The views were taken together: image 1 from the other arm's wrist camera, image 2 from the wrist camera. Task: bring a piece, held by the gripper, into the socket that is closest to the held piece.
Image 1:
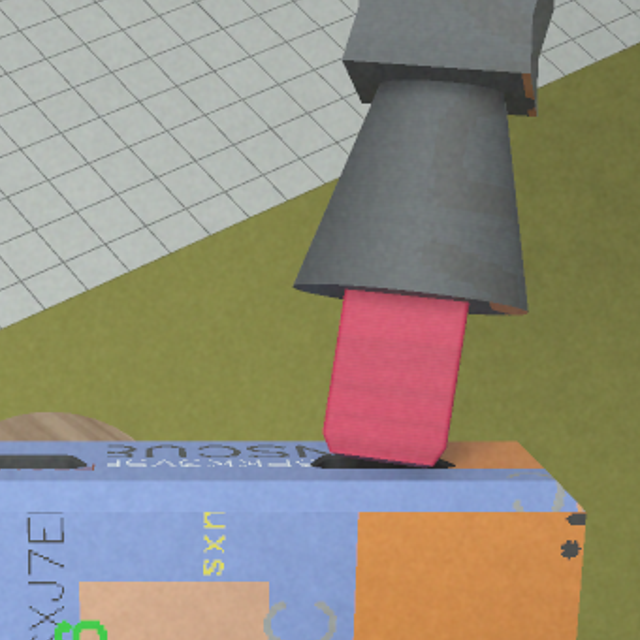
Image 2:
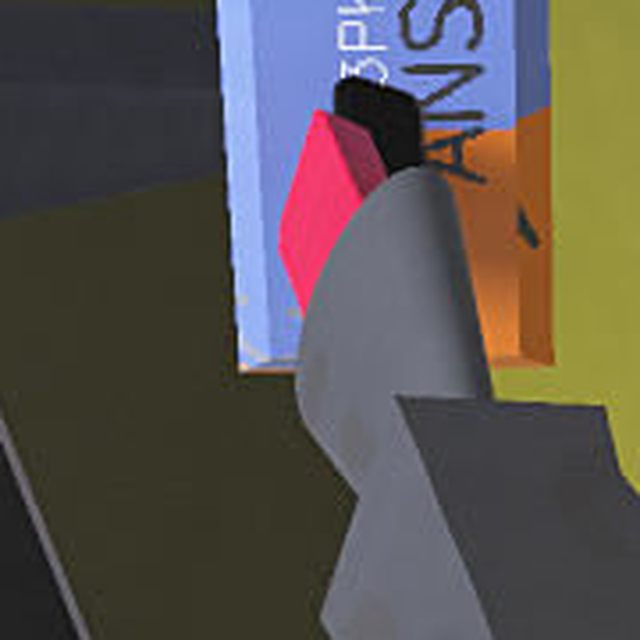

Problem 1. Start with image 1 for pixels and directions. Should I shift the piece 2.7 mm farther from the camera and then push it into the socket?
Not yet. Tilt the piece's back end 6° left and 17° closer to the camera, pivoting on its leading end. Twist it 17° counterclockwise, as seen from its back end. Then make that move, and guide it straight in.
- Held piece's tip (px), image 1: [383, 460]
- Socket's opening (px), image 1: [380, 461]
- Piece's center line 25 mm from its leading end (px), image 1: [446, 57]
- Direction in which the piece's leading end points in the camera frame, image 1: [-0.15, 0.99, 0.02]
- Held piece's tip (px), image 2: [319, 170]
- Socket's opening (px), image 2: [380, 166]
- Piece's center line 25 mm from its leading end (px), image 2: [474, 546]
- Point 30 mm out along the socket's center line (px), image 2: [353, 554]
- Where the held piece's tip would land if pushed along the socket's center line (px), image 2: [320, 163]
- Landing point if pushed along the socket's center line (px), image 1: [382, 470]
